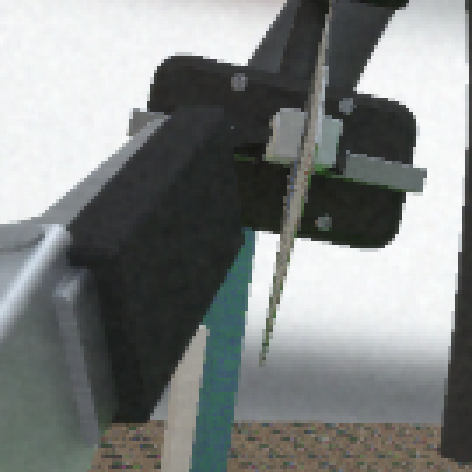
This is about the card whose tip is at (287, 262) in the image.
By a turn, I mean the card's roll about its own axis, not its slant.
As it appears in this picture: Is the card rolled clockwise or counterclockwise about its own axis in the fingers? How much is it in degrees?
0°
